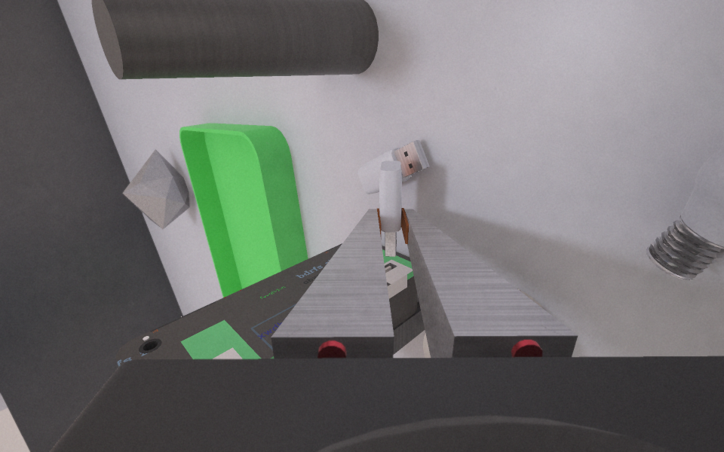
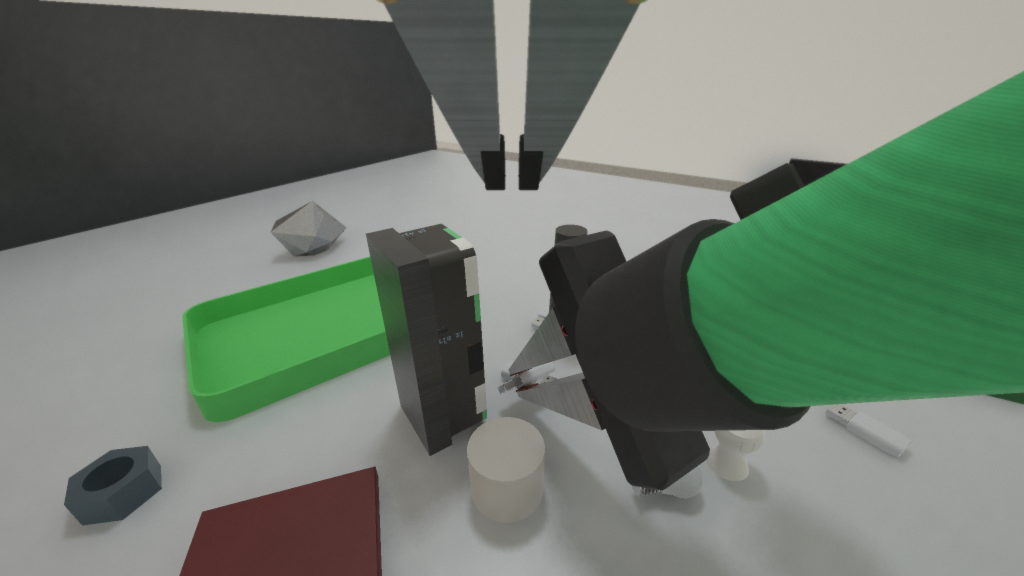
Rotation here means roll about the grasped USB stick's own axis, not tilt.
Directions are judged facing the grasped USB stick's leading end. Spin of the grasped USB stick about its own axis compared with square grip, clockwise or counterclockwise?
counterclockwise
